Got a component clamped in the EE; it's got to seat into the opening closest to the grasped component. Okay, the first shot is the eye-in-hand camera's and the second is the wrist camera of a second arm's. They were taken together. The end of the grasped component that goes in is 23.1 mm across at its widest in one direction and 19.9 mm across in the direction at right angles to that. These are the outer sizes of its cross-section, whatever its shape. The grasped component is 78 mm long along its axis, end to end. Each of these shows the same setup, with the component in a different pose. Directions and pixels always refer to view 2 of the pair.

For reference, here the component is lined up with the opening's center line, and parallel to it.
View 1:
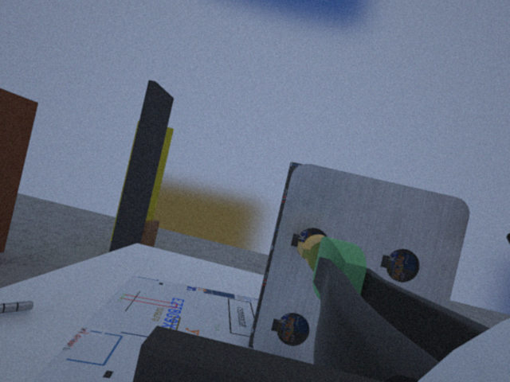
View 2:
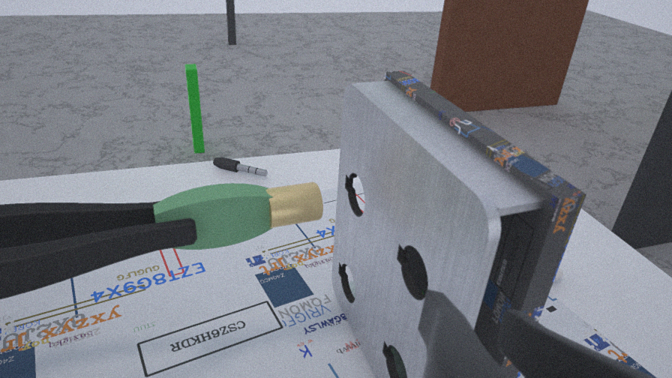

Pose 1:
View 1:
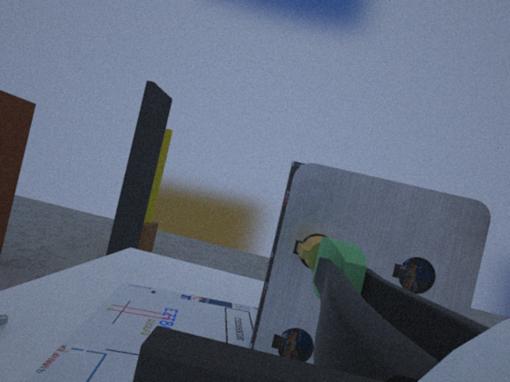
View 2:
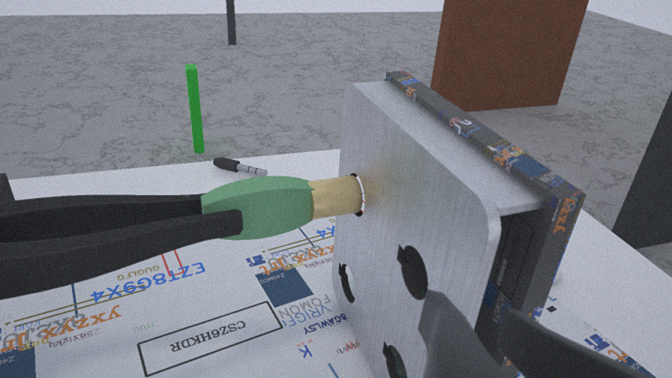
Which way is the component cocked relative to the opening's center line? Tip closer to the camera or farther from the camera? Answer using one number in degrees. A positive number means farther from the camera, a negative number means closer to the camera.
0.2
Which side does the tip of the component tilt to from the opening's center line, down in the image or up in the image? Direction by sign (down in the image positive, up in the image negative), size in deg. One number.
0.3
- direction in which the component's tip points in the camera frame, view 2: [0.93, -0.13, 0.33]
